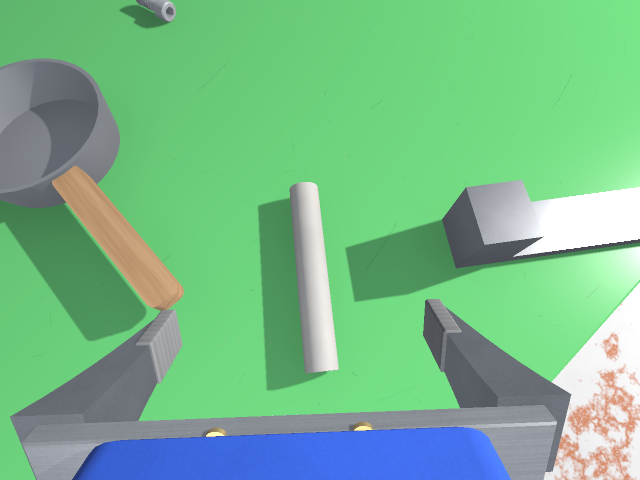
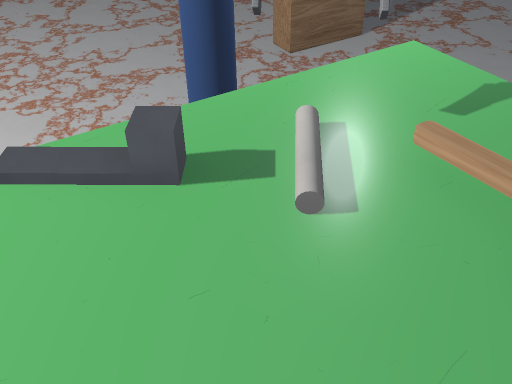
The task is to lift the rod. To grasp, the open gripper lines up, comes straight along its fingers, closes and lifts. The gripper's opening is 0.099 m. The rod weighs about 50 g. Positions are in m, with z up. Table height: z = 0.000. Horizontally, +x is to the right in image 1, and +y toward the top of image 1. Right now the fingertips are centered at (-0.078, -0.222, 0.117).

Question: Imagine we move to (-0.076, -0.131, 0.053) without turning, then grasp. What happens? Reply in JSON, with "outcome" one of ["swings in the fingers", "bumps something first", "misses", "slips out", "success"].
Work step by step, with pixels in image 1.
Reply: Open fingertips: (239, 198) and (388, 192)
Their height above the table: 0.053 m
Way in: clear.
Between the pads: nothing. They close 0.034 m short of it.
Answer: {"outcome": "misses"}

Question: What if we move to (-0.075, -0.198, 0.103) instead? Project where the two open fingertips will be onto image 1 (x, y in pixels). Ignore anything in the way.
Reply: (205, 278) and (417, 269)

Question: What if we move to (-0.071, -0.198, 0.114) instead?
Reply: (205, 272) and (432, 263)

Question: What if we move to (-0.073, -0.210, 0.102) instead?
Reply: (207, 304) and (424, 295)

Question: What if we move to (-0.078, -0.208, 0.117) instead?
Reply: (184, 293) and (420, 283)

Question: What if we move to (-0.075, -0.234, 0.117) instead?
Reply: (184, 359) and (435, 349)

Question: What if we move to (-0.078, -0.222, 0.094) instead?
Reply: (198, 333) and (410, 325)

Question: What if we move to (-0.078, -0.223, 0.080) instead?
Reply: (208, 337) and (404, 329)

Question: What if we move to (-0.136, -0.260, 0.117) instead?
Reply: (10, 431) and (276, 420)
